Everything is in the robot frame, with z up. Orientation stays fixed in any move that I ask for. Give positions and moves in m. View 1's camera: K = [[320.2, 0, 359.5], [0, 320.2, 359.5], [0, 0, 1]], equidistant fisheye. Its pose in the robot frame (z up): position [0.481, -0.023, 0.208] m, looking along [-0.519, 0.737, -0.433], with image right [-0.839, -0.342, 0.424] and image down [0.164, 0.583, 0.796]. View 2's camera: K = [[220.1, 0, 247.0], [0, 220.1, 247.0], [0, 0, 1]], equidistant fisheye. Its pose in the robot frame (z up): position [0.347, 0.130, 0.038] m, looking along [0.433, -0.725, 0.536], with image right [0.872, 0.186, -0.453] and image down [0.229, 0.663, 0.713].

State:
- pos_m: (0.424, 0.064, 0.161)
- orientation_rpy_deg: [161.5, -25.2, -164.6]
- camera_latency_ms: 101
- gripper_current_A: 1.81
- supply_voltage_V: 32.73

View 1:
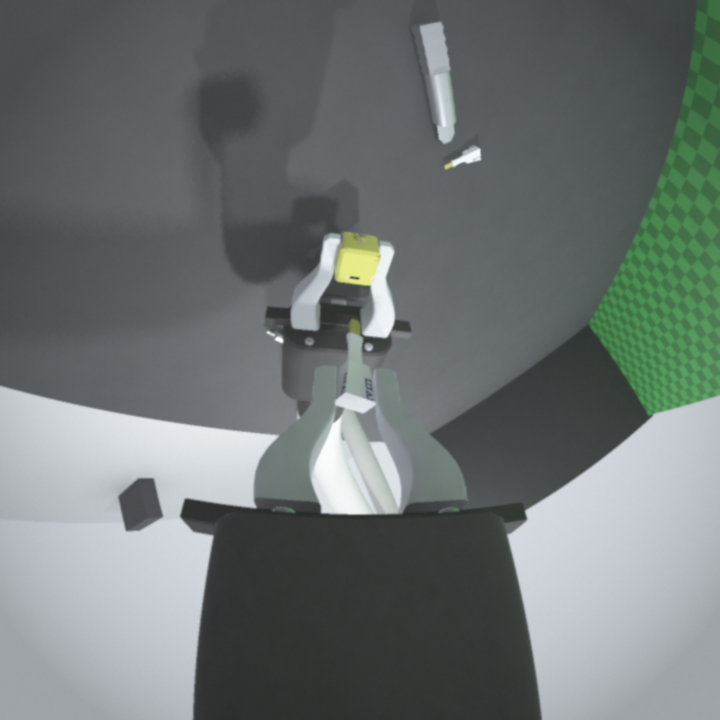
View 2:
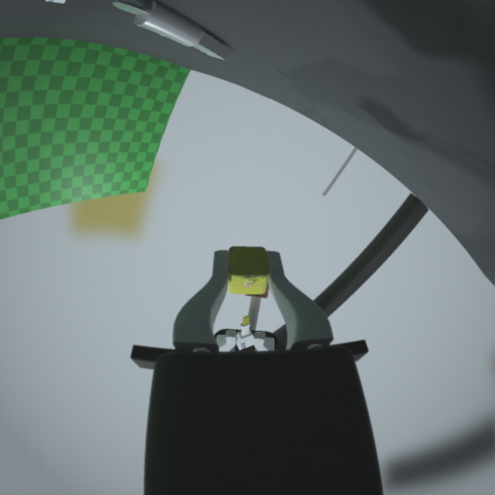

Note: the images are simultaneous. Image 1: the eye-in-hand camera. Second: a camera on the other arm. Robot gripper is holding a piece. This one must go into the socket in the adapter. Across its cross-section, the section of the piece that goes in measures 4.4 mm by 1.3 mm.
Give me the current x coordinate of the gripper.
0.424 m

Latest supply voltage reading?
32.73 V

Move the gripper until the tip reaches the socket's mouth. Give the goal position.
(0.412, 0.064, 0.136)
